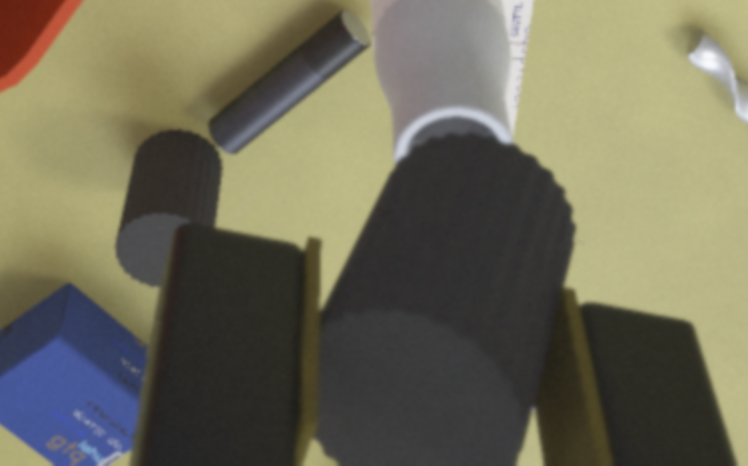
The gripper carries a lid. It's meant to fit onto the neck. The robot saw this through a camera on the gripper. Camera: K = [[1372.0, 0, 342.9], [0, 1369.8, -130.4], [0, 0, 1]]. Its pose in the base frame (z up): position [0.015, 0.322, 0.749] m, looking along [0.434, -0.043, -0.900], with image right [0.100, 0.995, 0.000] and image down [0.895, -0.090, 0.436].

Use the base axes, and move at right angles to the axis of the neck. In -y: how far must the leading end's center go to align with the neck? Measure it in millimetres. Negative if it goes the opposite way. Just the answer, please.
1.7
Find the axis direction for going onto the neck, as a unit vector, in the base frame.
[0.00, 0.00, -1.00]
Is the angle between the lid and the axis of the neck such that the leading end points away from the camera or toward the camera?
away
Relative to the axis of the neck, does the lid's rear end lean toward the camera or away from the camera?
toward
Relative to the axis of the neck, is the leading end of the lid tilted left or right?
right
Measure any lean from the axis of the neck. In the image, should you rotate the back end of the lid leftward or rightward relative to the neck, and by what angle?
Rightward, 17°
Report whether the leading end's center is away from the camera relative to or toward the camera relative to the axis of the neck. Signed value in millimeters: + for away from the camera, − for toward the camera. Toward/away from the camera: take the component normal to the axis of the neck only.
-4.9
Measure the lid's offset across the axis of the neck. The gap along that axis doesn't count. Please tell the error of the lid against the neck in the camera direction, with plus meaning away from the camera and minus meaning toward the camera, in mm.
-4.9 mm
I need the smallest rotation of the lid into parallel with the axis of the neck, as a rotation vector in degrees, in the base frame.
[-17, 6, 0]
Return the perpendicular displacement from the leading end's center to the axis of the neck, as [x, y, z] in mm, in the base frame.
[5.0, -1.7, 0.0]
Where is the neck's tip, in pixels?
(454,156)
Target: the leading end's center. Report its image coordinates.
(477,217)
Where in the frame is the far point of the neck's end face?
(460,203)
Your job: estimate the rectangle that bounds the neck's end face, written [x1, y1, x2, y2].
[393, 106, 514, 204]
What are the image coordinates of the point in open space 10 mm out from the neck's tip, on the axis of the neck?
(460,209)
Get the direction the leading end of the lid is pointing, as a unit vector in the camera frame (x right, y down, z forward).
[0.30, -0.34, 0.89]
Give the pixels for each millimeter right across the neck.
8.0
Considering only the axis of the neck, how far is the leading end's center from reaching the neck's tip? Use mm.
17.6 mm
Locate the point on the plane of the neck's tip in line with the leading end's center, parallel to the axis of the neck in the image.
(465,123)
